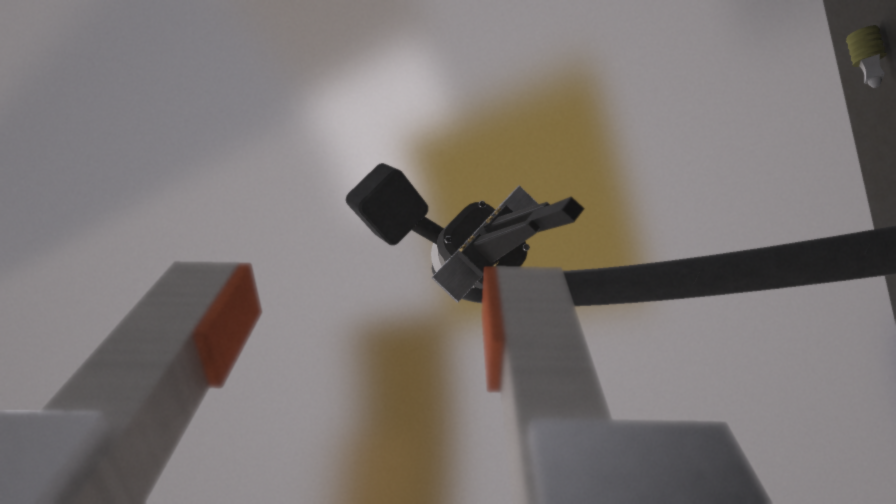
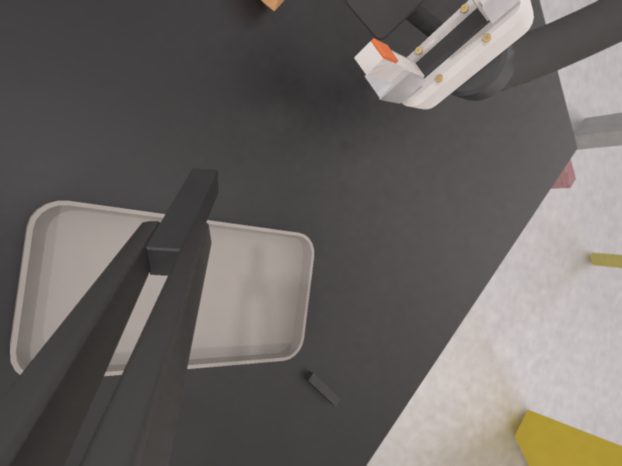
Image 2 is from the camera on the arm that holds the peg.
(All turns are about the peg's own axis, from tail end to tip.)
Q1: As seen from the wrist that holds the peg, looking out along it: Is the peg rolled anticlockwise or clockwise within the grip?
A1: Clockwise
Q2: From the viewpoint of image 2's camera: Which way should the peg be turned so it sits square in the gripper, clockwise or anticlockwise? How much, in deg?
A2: Anticlockwise, 4 degrees
